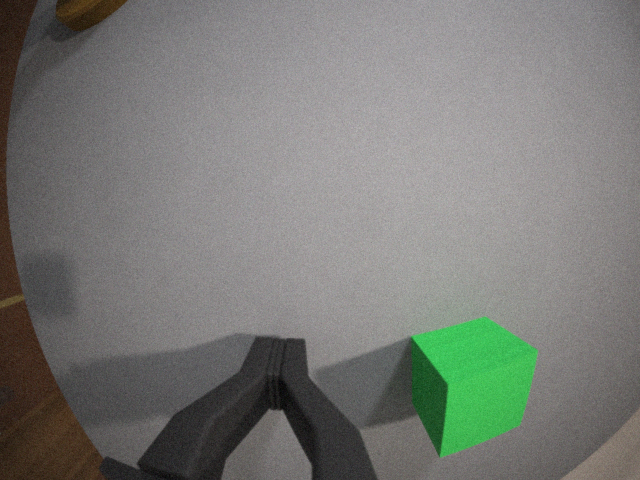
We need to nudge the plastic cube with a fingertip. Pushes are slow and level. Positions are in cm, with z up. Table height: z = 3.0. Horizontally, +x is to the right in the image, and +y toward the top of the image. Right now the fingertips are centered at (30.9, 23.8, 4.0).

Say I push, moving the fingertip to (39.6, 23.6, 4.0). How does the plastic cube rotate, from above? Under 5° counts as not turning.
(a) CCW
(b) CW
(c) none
b
